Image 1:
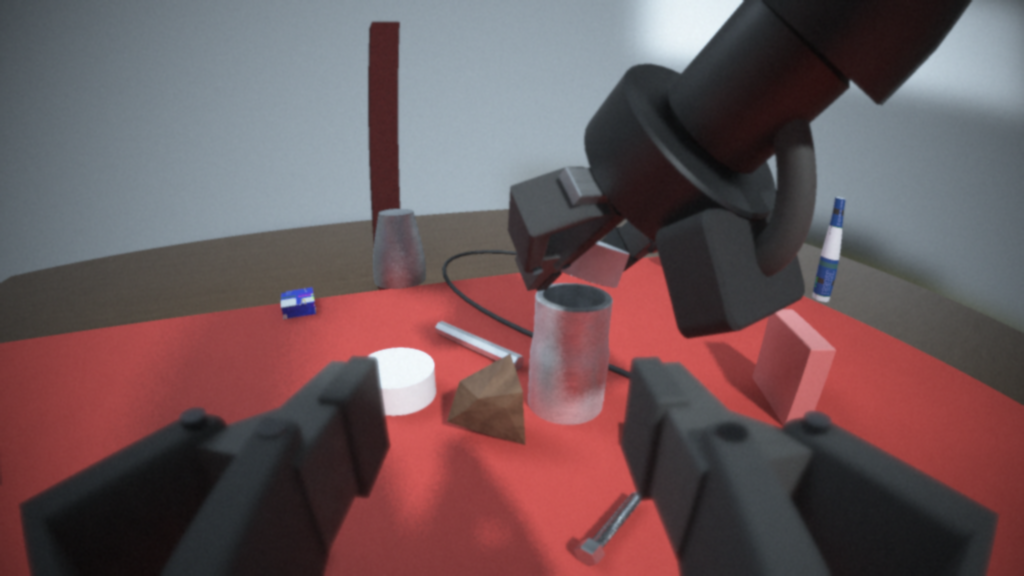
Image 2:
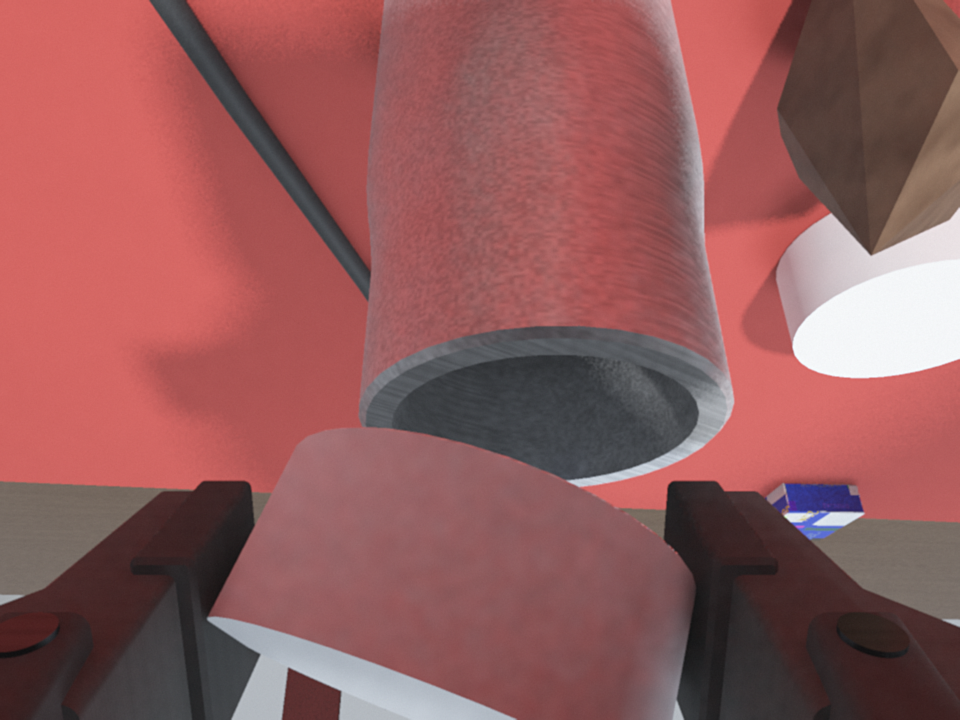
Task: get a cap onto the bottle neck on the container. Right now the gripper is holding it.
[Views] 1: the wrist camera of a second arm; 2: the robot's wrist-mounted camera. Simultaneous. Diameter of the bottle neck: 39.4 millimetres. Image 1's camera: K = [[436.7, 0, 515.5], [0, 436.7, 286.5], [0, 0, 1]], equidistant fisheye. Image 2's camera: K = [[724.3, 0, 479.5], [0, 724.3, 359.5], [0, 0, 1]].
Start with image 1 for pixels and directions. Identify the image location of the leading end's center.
[577, 272]
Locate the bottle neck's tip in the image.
[574, 295]
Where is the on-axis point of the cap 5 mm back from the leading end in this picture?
[580, 263]
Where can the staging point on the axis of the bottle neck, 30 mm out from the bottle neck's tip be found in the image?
[578, 237]
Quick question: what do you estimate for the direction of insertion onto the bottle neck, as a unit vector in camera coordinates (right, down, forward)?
[-0.02, 0.94, 0.35]
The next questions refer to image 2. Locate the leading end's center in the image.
[485, 534]
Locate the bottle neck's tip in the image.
[543, 429]
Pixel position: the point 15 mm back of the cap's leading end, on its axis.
[436, 675]
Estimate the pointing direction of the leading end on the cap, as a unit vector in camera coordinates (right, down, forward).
[0.32, -0.81, 0.49]
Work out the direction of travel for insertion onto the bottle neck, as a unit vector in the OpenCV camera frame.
[0.00, -0.87, 0.49]
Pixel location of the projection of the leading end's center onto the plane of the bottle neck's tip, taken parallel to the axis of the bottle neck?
[485, 452]
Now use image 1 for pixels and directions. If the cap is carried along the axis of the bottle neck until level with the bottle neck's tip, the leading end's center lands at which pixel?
[576, 289]
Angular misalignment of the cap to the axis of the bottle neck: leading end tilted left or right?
Left
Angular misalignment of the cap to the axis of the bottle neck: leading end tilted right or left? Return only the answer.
Left
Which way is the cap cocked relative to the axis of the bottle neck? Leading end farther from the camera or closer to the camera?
Closer
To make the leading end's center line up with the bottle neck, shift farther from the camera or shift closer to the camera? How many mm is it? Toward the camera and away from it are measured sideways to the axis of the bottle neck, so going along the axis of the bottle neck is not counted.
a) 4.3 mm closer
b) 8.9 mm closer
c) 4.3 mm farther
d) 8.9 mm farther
b
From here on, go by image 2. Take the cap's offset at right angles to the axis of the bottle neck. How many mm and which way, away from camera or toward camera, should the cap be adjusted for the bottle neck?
6.1 mm toward the camera.
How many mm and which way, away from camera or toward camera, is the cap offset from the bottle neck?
6.1 mm away from the camera.
